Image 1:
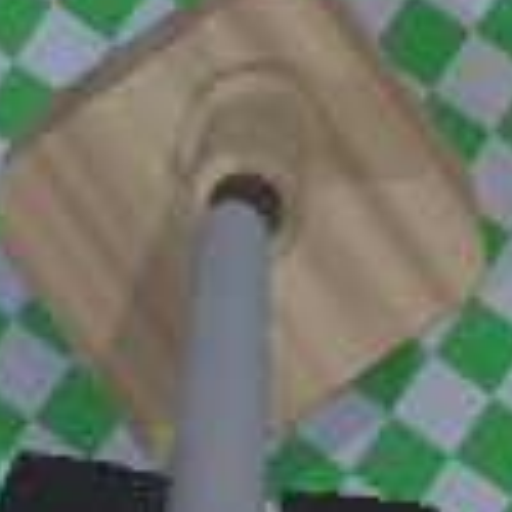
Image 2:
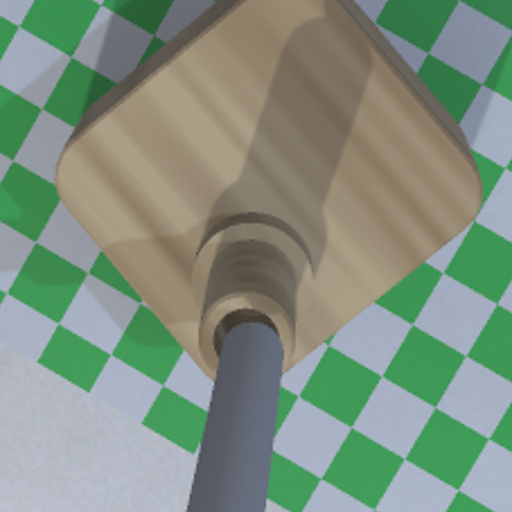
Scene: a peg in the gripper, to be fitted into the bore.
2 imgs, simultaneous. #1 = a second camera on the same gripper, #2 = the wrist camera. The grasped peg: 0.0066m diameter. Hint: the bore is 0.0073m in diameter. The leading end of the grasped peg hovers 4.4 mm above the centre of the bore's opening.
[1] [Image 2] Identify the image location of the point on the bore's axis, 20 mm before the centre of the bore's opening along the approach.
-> (238, 418)
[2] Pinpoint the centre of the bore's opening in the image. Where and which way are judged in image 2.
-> (246, 341)
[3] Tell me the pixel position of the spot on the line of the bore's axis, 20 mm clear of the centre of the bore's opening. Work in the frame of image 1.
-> (232, 299)
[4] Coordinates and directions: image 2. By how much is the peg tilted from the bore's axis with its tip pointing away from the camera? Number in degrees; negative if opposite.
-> -1
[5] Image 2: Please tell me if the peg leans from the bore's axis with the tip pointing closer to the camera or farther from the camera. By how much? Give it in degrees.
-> Closer, 1 deg
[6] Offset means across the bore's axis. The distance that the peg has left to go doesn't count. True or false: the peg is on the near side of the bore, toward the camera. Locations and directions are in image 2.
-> True
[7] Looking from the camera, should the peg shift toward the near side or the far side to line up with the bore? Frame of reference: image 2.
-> Far side
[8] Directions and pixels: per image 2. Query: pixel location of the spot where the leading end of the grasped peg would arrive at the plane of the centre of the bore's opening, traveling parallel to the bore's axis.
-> (254, 334)
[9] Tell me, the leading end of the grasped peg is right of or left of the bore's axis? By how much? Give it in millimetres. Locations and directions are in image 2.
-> Right, 0.8 mm
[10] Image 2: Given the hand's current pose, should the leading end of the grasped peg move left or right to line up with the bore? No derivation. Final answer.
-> Left
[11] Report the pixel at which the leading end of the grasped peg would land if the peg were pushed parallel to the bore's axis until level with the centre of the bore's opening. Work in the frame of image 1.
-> (235, 218)
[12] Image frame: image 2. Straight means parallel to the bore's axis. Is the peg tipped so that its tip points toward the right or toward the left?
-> Its tip points toward the right.
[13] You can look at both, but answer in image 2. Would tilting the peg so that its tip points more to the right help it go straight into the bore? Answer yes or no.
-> no
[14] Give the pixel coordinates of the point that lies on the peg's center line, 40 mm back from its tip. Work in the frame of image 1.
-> (219, 442)
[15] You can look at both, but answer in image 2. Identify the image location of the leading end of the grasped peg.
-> (253, 350)
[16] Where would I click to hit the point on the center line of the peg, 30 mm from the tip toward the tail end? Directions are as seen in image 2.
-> (230, 484)
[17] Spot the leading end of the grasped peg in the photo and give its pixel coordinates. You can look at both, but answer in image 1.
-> (232, 235)
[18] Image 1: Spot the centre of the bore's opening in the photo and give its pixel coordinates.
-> (245, 211)
